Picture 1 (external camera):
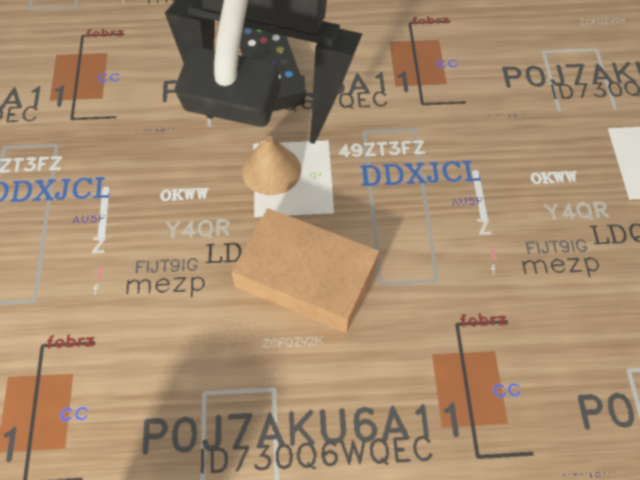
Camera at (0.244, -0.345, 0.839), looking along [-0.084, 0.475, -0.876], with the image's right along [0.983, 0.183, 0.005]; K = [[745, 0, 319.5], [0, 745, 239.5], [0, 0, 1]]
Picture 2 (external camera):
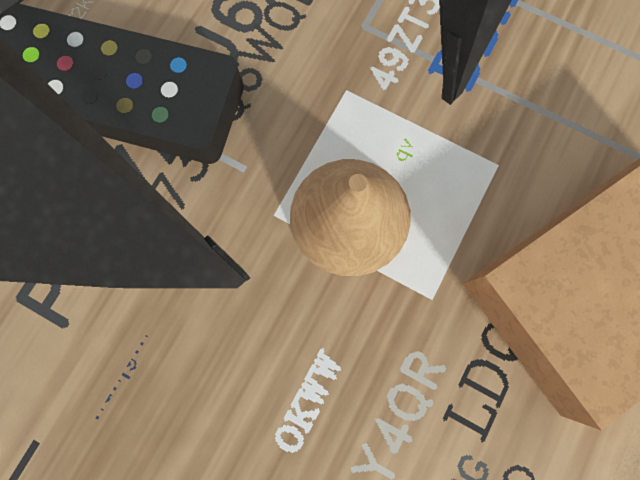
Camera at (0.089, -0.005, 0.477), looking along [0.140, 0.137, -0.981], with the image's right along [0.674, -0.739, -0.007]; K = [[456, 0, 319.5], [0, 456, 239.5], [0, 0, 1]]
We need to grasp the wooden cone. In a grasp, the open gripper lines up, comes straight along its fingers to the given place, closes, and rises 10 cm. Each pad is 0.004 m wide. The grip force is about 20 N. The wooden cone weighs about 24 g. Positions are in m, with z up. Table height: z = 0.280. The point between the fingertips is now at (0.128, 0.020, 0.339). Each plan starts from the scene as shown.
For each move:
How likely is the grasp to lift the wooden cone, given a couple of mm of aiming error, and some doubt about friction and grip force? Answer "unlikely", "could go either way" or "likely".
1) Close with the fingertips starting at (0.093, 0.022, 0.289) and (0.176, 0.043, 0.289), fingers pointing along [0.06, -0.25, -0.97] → could go either way
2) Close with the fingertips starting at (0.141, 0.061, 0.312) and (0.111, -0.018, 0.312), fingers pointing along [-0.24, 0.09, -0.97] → unlikely
